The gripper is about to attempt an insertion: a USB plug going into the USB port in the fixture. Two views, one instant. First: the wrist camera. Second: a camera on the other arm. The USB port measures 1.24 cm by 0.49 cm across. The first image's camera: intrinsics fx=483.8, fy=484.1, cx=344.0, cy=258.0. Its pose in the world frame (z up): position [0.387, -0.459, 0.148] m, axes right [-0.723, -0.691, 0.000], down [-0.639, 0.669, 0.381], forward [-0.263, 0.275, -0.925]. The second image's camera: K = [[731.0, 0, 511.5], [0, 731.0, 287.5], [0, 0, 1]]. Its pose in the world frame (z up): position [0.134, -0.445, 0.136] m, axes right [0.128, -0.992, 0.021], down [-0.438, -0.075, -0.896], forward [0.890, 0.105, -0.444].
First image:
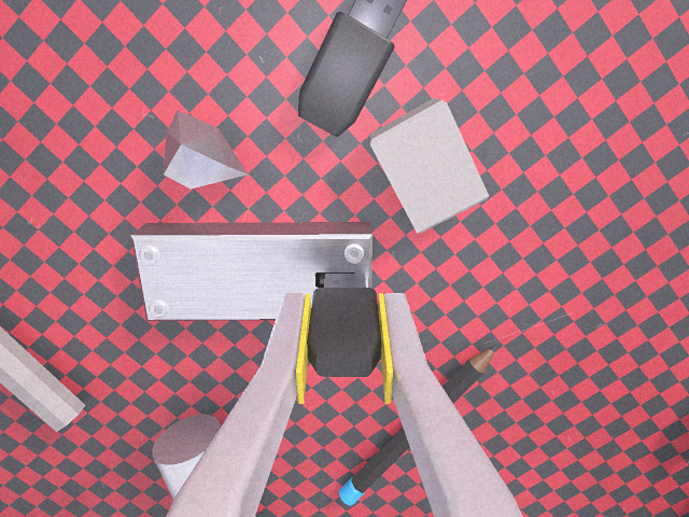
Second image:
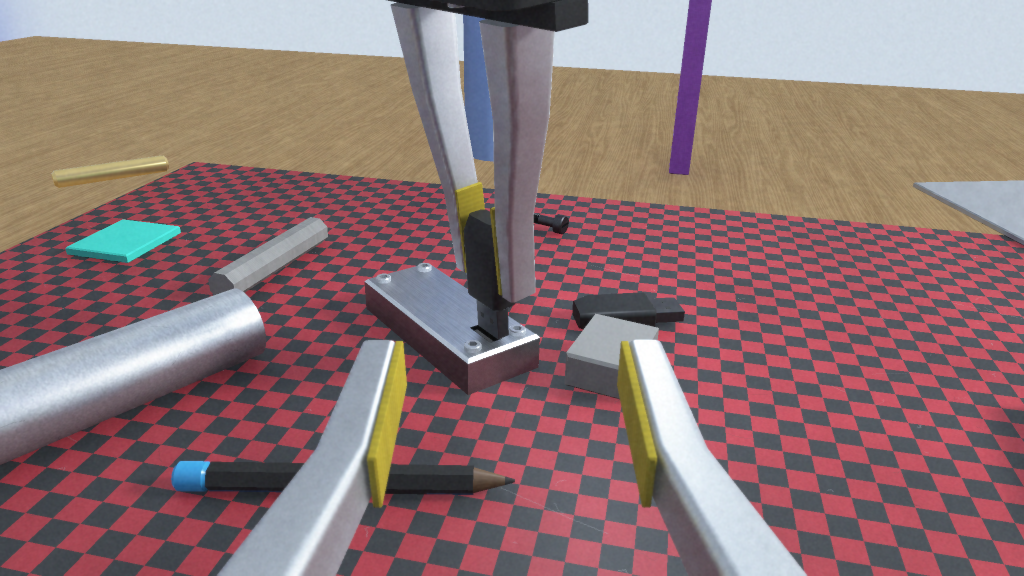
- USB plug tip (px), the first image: (345, 279)
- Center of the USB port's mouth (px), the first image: (335, 280)
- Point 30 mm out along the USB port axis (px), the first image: (333, 330)
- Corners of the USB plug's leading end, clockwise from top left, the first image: (325, 273), (365, 273), (364, 286), (325, 286)
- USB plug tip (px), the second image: (493, 330)
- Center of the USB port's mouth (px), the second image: (485, 333)
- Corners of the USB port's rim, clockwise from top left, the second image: (469, 327), (481, 323), (502, 338), (490, 342)
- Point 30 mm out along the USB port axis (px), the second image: (486, 251)
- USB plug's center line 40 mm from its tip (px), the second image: (487, 219)
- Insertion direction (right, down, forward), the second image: [-0.02, 0.90, 0.44]
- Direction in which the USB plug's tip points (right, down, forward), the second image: [0.03, 0.88, 0.47]
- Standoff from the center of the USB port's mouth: 2.1 mm
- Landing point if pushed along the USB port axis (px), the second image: (493, 335)
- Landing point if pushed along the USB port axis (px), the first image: (345, 276)
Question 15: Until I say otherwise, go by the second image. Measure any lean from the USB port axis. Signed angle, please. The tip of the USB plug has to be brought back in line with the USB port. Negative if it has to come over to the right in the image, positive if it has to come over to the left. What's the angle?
3°
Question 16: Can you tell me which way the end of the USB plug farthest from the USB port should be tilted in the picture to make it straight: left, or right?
Right
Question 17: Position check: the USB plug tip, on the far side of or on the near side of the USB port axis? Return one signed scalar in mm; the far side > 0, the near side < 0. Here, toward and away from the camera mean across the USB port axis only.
-1.8
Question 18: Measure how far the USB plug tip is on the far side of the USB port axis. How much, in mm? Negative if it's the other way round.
-1.8
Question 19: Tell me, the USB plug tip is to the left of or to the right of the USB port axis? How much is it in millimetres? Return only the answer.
Right, 2.6 mm
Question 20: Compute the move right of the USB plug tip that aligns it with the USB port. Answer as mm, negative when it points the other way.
-2.6
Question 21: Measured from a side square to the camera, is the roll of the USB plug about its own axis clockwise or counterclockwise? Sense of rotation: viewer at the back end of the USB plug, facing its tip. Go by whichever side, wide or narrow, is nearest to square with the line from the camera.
Counterclockwise
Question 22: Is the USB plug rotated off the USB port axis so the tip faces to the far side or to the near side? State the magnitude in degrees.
Far side, 2°
